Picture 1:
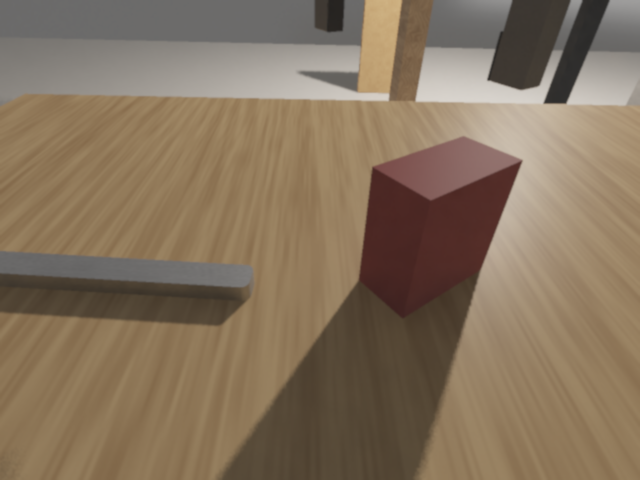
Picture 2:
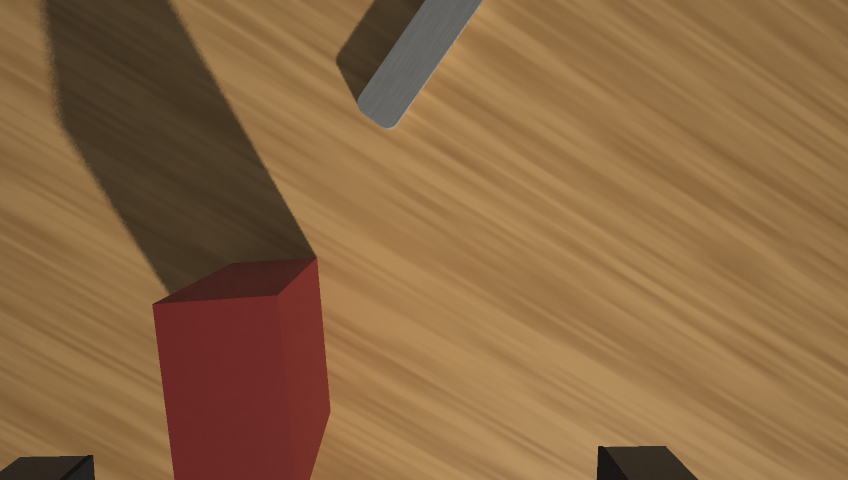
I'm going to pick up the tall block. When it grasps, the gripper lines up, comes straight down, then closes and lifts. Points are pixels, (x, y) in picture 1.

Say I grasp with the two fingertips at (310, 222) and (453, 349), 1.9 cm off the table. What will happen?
The fingers miss it, and close on air.
